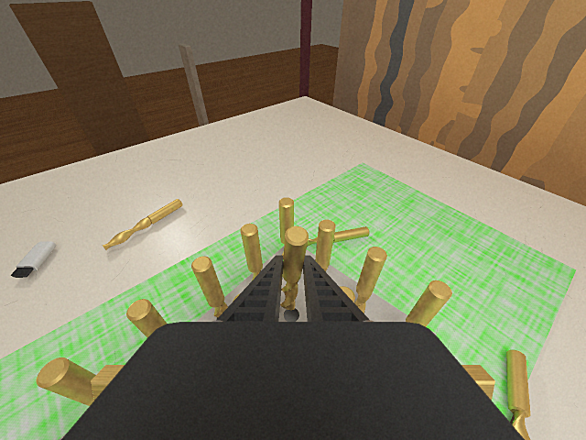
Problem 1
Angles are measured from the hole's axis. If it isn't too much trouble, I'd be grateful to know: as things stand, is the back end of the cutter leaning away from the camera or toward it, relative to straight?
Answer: Toward

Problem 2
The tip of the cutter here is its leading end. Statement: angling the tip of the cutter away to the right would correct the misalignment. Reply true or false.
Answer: true

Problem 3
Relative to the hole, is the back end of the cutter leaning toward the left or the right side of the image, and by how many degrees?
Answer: Toward the right side, 3 degrees

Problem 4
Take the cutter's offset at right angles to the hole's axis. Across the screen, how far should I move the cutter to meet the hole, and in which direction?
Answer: 2.8 mm to the right

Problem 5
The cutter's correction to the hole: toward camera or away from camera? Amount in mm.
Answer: Toward camera, 3.2 mm.
